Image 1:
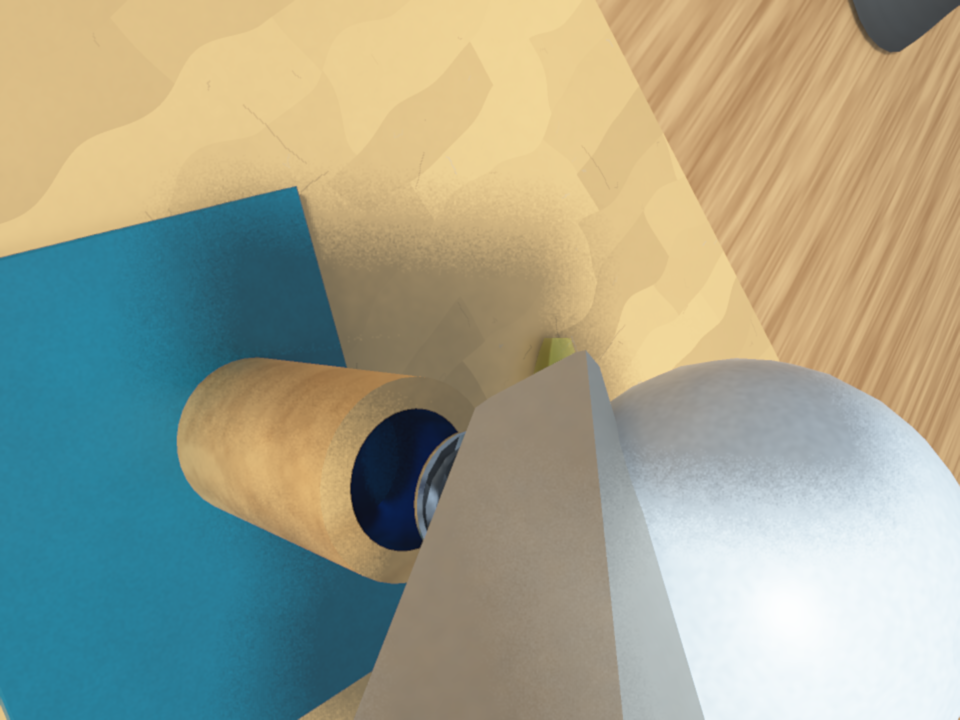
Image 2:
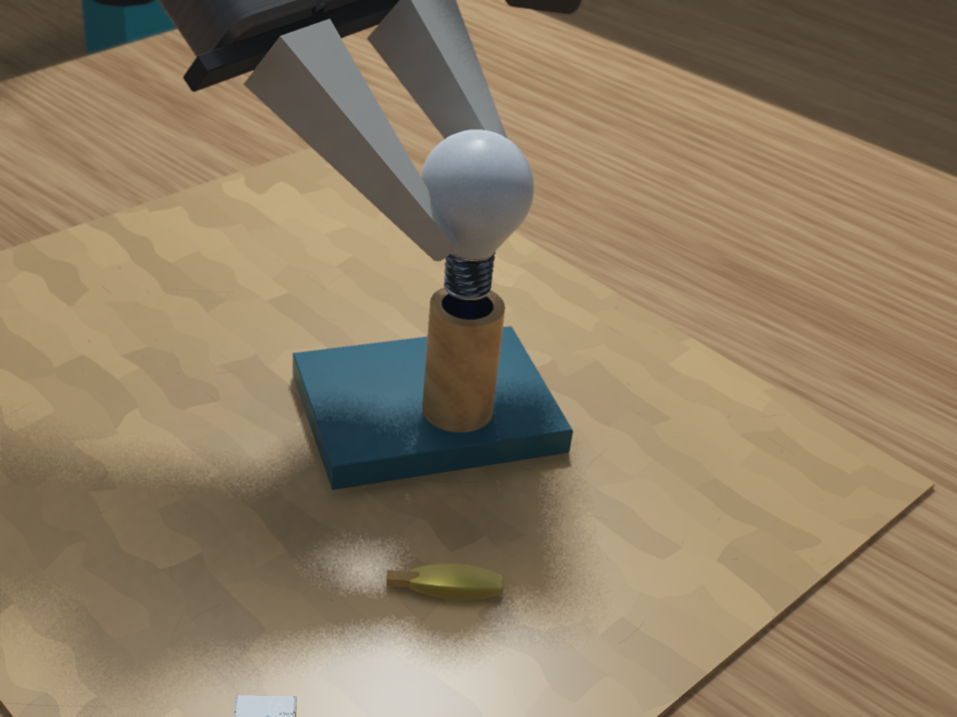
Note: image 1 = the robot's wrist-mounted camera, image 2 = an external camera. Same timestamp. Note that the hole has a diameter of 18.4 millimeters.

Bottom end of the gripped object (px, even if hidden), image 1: x=467, y=495
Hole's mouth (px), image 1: x=412, y=479
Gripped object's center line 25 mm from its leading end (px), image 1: x=622, y=539
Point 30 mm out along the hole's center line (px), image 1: x=581, y=527
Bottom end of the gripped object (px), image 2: x=467, y=287
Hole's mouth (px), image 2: x=467, y=304
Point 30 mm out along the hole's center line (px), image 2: x=474, y=230
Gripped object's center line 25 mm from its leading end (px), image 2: x=473, y=224
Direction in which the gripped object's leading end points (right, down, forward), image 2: [-0.08, 0.80, 0.60]
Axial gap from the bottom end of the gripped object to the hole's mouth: 8.6 mm
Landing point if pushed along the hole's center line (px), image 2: x=465, y=308
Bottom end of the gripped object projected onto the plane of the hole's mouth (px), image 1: x=426, y=484
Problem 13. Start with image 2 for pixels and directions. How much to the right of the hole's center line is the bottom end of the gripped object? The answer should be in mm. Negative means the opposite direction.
-0.7
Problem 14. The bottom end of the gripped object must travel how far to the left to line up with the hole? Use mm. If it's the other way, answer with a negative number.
-0.7
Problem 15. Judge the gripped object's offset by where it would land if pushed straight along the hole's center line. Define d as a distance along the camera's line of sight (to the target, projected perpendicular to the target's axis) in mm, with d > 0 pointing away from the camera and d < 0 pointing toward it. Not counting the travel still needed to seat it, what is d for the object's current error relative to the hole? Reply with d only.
-2.3
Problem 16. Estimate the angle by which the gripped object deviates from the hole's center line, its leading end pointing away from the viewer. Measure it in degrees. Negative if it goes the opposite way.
0
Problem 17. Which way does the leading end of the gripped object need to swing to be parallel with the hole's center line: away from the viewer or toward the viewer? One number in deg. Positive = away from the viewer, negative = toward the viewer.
0
